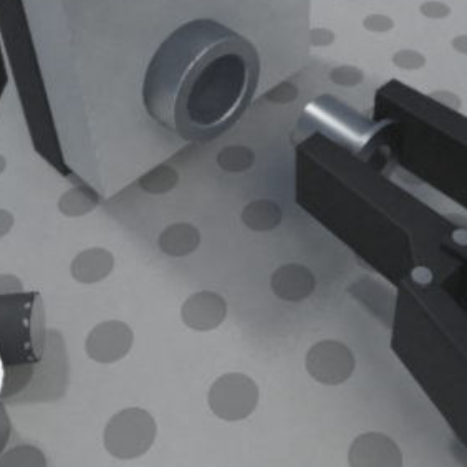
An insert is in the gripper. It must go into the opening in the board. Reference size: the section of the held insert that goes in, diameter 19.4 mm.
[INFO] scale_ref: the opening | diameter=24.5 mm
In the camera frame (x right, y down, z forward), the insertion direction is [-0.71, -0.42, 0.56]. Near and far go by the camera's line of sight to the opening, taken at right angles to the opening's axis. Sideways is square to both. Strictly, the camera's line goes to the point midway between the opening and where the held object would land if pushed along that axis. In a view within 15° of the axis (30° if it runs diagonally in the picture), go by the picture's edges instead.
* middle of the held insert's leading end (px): (316, 122)
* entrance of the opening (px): (218, 91)
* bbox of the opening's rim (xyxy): [188, 56, 246, 126]
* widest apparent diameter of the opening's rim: 78 px
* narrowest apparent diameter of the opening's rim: 46 px
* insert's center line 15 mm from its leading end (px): (353, 147)
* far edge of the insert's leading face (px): (329, 131)
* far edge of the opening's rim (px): (237, 102)
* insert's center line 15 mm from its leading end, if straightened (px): (354, 146)
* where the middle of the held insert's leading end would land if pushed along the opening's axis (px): (246, 78)
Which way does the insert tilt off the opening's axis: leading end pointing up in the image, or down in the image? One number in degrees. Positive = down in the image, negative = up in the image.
-2
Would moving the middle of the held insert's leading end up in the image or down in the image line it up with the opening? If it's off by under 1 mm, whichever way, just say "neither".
down
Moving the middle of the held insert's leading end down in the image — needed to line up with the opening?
yes
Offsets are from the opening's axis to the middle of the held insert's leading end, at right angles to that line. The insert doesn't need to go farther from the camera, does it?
No, it doesn't.
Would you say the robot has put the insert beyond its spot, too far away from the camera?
Yes
